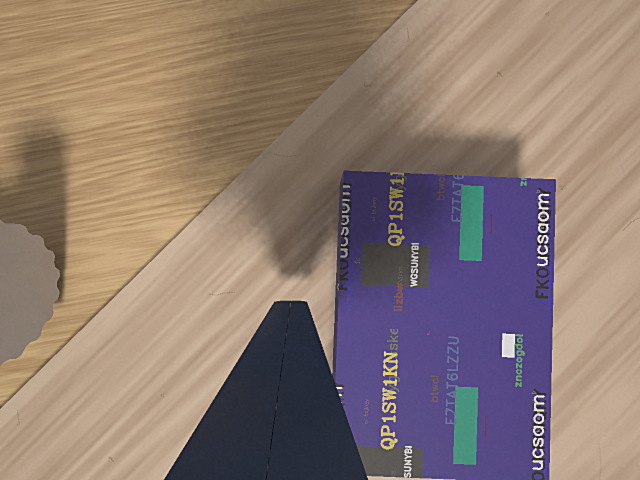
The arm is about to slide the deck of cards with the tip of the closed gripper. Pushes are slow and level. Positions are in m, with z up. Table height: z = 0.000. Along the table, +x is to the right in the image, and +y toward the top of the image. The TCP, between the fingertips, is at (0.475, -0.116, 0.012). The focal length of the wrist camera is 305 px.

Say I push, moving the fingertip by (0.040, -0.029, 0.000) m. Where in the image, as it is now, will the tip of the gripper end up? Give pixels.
(404, 387)

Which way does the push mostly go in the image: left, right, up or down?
right

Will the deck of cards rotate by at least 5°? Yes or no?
Yes

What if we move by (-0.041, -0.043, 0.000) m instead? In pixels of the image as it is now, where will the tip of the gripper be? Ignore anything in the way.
(174, 430)

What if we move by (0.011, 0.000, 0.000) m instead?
(322, 305)
